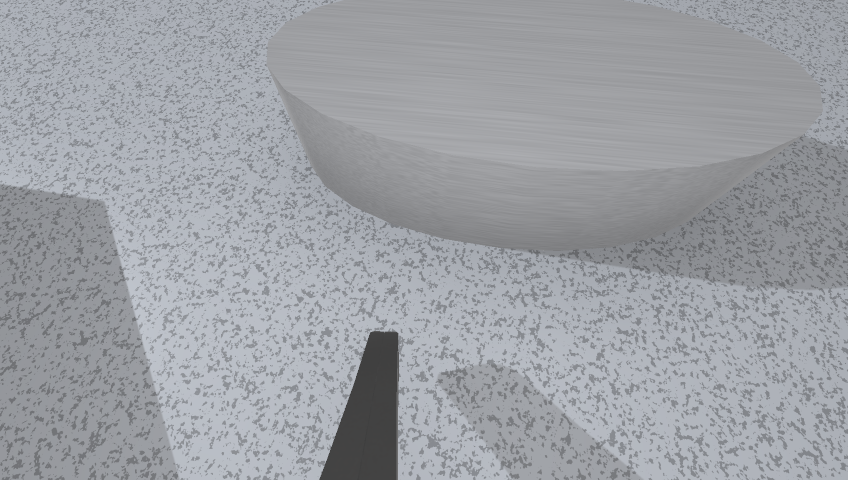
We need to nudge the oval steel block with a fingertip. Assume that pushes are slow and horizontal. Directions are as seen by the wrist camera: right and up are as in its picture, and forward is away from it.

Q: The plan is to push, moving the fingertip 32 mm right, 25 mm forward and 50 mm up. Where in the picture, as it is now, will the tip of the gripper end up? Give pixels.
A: (492, 169)

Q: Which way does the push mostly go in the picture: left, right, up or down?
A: up

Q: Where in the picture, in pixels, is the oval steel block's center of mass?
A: (515, 122)

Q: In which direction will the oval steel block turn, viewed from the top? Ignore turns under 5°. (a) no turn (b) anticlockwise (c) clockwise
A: a
